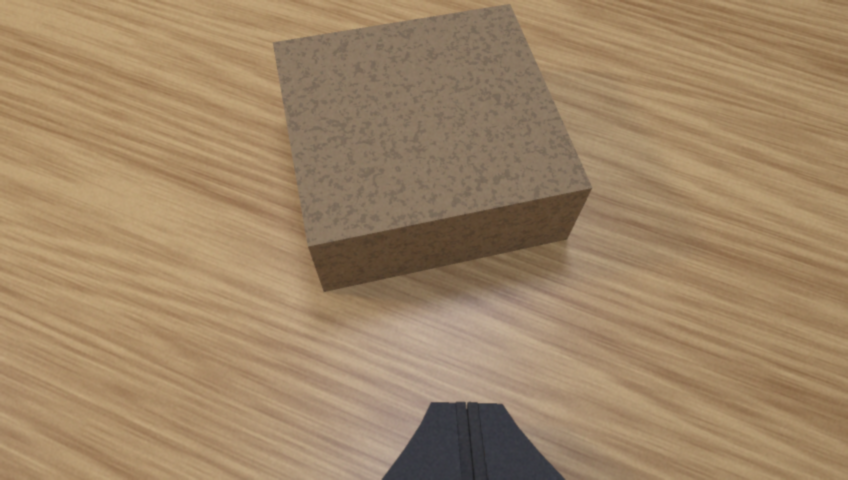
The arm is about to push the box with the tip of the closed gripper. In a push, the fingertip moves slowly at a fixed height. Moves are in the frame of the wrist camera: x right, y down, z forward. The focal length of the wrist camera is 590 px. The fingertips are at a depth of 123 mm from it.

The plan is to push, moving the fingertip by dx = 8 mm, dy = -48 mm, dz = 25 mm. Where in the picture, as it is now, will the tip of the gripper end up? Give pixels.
(489, 200)

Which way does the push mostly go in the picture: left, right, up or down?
up

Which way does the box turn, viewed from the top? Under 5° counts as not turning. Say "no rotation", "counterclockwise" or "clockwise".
counterclockwise
